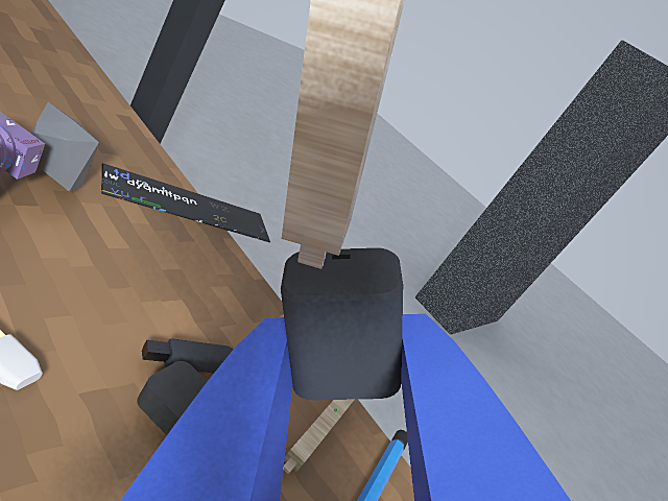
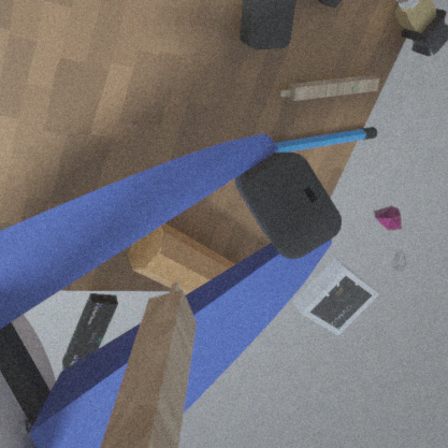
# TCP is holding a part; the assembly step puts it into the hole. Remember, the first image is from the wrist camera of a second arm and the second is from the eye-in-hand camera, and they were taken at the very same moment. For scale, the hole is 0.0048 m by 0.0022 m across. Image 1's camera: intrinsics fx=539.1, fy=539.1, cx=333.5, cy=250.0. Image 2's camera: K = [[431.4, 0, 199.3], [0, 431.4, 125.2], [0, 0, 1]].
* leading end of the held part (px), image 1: [310, 262]
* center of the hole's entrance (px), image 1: [341, 256]
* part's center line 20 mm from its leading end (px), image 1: [328, 168]
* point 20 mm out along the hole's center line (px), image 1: [337, 188]
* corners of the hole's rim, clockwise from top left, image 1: [332, 254], [350, 254], [350, 258], [332, 259]
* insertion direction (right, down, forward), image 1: [0.05, 0.85, 0.53]
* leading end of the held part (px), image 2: [177, 289]
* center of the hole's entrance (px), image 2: [310, 194]
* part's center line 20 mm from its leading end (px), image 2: [163, 350]
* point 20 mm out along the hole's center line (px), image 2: [329, 202]
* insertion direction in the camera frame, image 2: [0.00, 0.05, 1.00]
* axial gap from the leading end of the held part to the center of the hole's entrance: 27.7 mm
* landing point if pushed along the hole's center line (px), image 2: [182, 260]
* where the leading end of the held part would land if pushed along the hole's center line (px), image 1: [321, 380]
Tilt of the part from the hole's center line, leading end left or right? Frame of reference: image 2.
right
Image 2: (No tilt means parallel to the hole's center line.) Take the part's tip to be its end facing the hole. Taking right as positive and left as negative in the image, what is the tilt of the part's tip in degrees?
5.4°
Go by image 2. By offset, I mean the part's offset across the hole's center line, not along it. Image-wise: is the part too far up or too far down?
Too far down
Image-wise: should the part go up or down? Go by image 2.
Up
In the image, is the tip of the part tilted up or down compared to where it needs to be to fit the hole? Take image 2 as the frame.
up
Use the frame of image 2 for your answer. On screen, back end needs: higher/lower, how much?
Higher, 17.6°
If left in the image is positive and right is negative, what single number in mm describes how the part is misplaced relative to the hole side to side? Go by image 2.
+40.1 mm
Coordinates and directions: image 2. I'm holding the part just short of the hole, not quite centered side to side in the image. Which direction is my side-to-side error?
Leftward.
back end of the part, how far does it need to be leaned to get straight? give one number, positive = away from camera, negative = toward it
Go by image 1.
+14.8°
